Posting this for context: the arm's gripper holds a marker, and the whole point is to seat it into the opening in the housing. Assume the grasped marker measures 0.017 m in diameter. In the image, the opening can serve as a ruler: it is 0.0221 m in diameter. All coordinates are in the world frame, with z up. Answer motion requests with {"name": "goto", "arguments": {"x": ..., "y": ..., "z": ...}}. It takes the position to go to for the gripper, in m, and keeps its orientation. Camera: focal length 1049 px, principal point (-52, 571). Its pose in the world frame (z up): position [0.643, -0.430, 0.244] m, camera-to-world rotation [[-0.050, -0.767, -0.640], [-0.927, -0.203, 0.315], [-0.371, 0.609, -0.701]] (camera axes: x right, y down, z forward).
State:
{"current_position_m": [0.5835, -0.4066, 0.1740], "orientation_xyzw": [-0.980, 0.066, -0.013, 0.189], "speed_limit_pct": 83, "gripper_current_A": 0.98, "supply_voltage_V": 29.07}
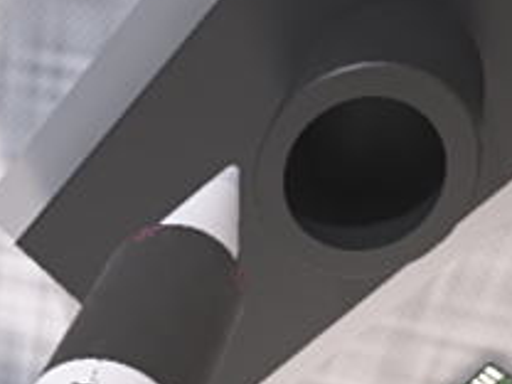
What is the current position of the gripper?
[0.5835, -0.4066, 0.1740]

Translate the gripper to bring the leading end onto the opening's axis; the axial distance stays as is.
{"name": "goto", "arguments": {"x": 0.5812, "y": -0.4237, "z": 0.1740}}

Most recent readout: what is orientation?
[-0.980, 0.066, -0.013, 0.189]
